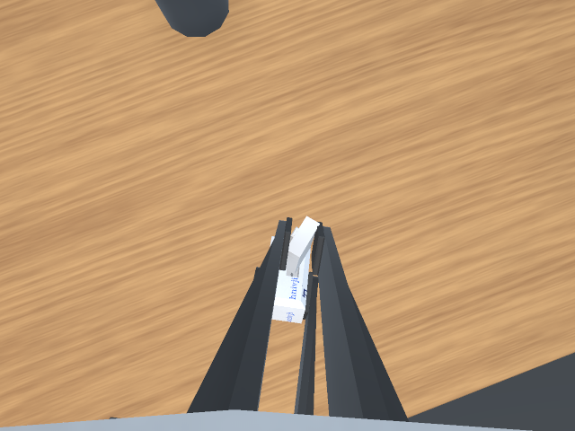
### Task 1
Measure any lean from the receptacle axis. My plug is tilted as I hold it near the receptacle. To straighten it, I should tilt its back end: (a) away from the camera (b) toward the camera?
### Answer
a
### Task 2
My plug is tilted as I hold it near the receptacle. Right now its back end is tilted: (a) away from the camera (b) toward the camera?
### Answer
b
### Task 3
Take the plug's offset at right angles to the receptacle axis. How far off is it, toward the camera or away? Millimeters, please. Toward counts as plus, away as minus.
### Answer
+1.2 mm
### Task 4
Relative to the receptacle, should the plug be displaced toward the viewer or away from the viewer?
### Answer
Away from the viewer
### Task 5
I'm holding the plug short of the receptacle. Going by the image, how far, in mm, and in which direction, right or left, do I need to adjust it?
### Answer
0.9 mm, left
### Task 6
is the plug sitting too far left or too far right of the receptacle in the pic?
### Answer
too far right
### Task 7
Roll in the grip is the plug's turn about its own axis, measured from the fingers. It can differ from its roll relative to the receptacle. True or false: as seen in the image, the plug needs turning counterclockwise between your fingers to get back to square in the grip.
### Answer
True
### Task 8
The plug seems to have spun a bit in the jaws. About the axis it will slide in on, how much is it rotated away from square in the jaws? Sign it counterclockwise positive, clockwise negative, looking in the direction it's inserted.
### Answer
-23°
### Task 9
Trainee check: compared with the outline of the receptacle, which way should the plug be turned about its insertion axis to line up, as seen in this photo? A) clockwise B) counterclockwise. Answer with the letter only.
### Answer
B
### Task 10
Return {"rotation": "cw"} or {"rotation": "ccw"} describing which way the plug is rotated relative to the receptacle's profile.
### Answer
{"rotation": "cw"}
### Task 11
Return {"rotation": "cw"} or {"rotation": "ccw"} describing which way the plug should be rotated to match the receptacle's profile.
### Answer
{"rotation": "ccw"}
